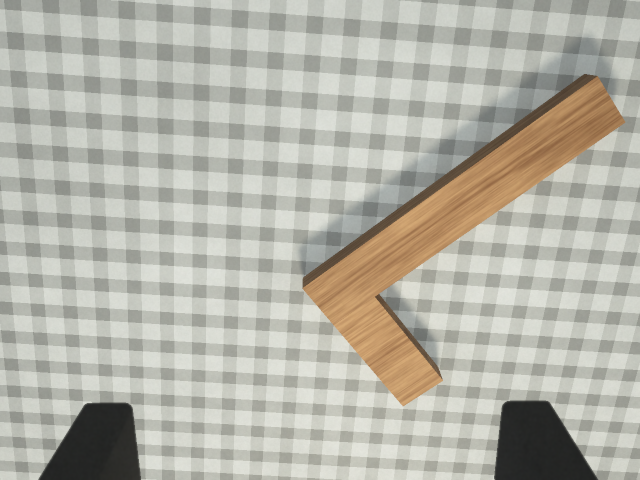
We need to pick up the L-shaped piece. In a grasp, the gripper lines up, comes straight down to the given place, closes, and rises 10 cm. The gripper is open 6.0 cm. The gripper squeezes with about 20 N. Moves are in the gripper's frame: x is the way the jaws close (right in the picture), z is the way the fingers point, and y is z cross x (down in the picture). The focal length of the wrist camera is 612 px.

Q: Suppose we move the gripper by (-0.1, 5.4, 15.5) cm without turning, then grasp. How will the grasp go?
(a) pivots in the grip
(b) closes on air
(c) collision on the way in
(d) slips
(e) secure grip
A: c

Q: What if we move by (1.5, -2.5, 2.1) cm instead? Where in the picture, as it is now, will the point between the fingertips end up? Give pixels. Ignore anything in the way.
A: (397, 257)
